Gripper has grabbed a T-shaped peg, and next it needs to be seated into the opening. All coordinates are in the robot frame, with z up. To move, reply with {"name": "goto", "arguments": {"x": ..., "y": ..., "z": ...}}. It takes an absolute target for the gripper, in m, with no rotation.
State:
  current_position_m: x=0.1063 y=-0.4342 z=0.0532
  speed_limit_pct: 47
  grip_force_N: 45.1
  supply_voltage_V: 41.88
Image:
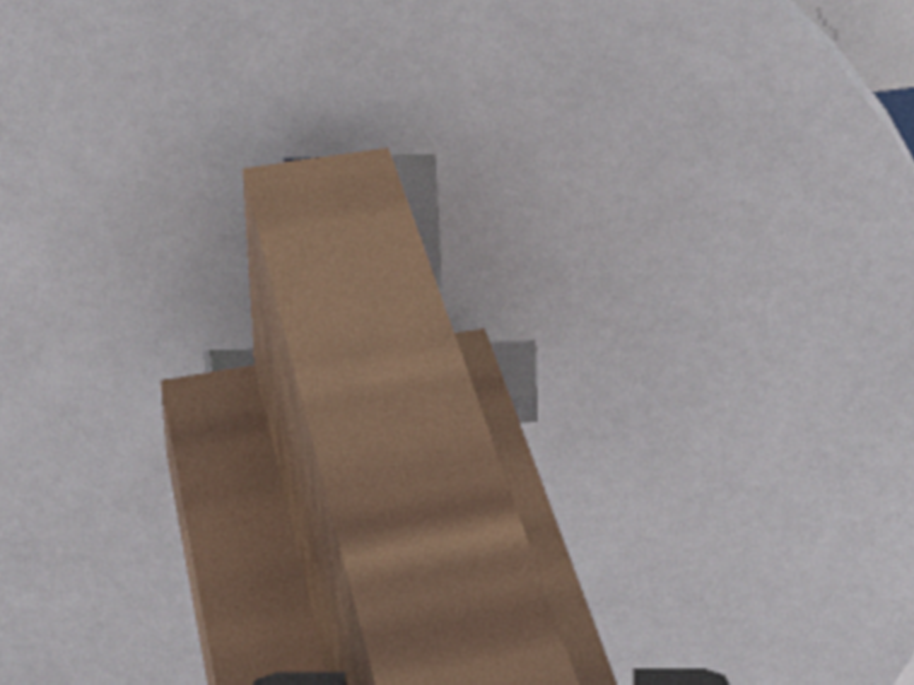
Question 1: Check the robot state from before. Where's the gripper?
x=0.1063 y=-0.4342 z=0.0532
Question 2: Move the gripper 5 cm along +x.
{"name": "goto", "arguments": {"x": 0.1563, "y": -0.4342, "z": 0.0532}}
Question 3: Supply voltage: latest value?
41.88 V
